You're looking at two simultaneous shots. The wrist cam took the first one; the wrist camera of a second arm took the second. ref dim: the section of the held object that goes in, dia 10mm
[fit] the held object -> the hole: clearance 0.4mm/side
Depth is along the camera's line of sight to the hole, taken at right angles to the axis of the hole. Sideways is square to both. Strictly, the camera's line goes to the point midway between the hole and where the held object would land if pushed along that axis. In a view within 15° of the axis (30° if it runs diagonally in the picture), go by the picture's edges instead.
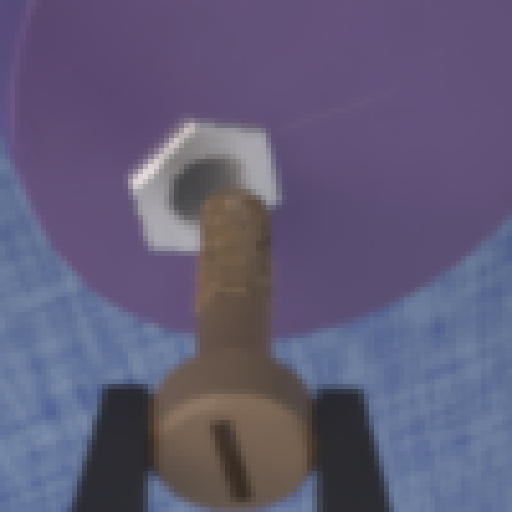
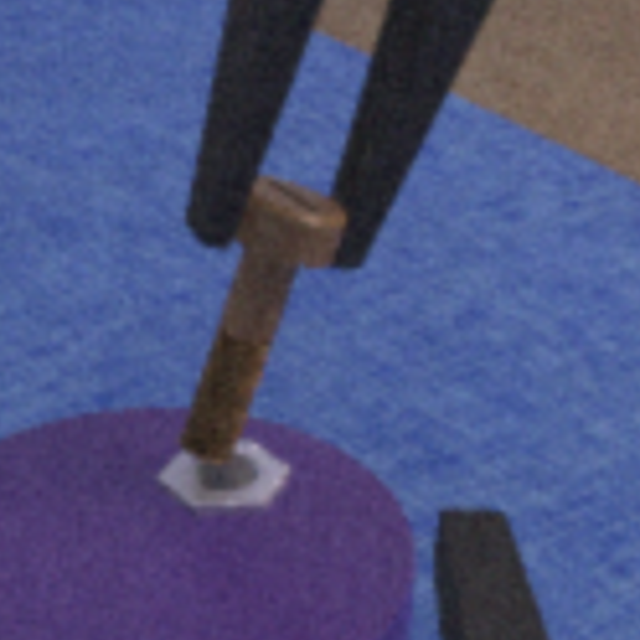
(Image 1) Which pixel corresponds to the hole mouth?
(209, 193)
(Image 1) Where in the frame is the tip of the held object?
(235, 216)
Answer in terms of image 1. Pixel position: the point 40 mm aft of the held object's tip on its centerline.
(232, 418)
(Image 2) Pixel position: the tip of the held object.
(205, 450)
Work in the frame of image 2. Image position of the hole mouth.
(224, 471)
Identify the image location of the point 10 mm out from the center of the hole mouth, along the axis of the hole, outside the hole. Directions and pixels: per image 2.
(223, 420)
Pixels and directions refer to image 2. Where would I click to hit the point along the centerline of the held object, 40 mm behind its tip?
(279, 235)
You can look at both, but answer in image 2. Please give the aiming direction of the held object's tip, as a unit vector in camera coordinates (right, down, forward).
[-0.28, 0.83, 0.48]
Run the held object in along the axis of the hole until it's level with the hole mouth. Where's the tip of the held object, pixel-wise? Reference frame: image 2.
(205, 468)
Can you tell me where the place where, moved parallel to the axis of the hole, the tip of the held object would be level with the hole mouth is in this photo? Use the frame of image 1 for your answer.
(227, 202)
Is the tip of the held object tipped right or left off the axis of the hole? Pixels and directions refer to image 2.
Left
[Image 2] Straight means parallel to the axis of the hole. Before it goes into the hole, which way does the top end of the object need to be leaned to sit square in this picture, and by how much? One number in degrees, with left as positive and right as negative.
18°
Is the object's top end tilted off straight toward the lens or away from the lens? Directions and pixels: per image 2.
Away from the lens, 8 degrees.
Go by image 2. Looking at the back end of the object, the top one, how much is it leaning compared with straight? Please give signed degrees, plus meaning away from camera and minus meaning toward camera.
+8°
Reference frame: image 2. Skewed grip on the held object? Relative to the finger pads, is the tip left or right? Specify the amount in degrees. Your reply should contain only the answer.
0°
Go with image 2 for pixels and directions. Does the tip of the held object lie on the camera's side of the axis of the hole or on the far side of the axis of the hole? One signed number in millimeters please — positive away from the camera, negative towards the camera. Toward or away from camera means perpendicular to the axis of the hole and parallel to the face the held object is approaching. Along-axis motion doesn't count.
0.9
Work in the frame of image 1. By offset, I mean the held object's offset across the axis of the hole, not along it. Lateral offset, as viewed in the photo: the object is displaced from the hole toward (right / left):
Right
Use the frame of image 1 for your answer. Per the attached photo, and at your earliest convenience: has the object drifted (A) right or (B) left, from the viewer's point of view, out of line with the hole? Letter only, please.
A
